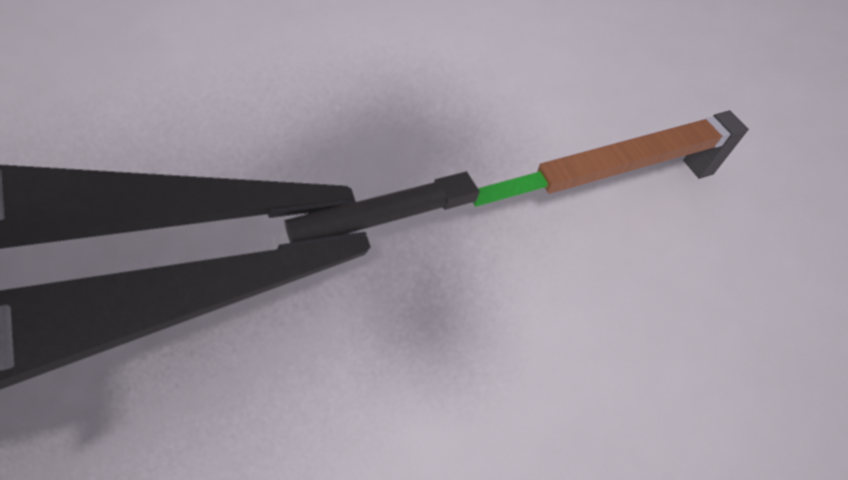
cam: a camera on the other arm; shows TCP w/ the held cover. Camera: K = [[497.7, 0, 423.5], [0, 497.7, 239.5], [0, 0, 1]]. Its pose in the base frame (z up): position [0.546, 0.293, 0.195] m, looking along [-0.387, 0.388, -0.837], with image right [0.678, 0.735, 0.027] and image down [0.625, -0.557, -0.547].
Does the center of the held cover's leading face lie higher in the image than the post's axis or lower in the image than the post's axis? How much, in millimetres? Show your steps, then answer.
Leading end at (471, 186), post at (471, 198)
Gap along the axis ≈ 1.0 mm
Pushed straight on, it lands at (474, 185)
Its miss has a component of 12.3 px up in the image
Scale that way ≈ 2.4 px/mm
Offset = 12.3 / 2.4 = 5.1 mm
Answer: 5.1 mm higher
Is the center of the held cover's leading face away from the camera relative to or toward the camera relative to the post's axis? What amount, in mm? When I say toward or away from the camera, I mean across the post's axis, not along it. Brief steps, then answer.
Leading end at (471, 186), post at (471, 198)
Gap along the axis ≈ 1.0 mm
Pushed straight on, it lands at (474, 185)
Its miss has a component of 5.7 px toward the camera
Scale that way ≈ 0.78 px/mm
Offset = 5.7 / 0.78 = 7.3 mm
Answer: 7.3 mm toward
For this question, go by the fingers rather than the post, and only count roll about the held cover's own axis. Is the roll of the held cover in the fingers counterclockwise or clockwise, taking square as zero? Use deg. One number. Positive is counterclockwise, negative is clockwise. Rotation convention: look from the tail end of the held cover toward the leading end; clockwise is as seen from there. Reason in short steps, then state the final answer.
Across its leading end, its midline runs from (465, 175) to (478, 196)
Square in the fingers, that would run from (466, 174) to (477, 198)
So it's rolled about 11° counterclockwise
Answer: 11
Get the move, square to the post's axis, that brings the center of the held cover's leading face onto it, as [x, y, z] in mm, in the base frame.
[0.0, 0.0, -8.9]
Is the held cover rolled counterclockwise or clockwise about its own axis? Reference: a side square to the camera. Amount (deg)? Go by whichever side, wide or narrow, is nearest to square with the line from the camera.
35° counterclockwise
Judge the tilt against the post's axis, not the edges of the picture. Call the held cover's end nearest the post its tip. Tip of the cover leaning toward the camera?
No
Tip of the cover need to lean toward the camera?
Yes
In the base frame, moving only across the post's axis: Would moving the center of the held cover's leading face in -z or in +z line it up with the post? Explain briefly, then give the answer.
Move down in the image ≈ 5.1 mm, along [0.75, -0.32, -0.57]
Move away from the camera ≈ 7.3 mm, along [-0.53, 0.22, -0.82]
z: 5.1 × -0.57 + 7.3 × -0.82 = -8.9 mm
Answer: -z
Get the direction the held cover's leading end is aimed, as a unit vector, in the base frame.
[0.30, 0.94, -0.13]
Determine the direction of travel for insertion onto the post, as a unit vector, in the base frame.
[0.39, 0.92, 0.00]
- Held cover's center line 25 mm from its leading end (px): (417, 200)
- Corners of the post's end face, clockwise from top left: (468, 190), (475, 203), (475, 207), (468, 193)
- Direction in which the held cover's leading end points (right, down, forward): [0.89, -0.26, 0.36]
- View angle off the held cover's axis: 62°
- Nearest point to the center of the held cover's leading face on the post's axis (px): (469, 199)
